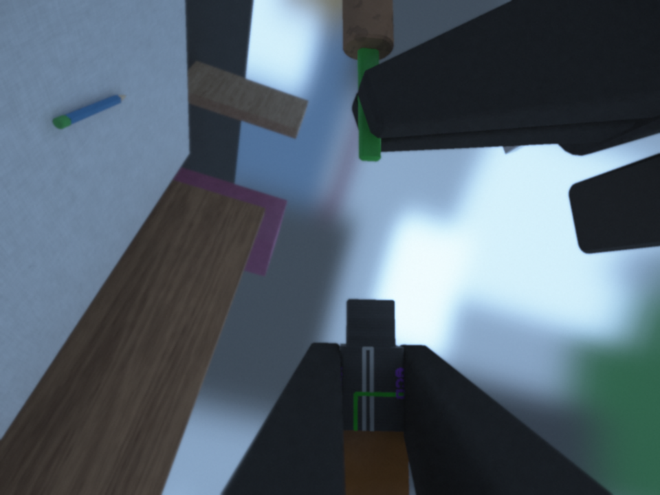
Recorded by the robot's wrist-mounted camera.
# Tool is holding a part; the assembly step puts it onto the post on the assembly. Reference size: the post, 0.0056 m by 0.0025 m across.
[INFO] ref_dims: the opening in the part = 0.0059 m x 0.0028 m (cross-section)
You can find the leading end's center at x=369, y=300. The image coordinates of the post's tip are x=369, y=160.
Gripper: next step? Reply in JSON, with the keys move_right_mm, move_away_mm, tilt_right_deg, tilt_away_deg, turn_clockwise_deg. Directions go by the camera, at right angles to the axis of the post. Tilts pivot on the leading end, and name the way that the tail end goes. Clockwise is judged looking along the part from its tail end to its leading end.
{"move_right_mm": 0.6, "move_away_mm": 1.0, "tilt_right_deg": 1, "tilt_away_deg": 6, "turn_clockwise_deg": 8}
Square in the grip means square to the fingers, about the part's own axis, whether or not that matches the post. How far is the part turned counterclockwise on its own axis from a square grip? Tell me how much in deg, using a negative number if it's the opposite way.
0.0
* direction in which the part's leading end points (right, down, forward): [0.02, -0.98, 0.21]
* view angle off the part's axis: 86.4°
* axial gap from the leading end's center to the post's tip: 34.1 mm
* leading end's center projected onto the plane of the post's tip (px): x=367, y=159
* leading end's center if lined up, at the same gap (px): x=372, y=299
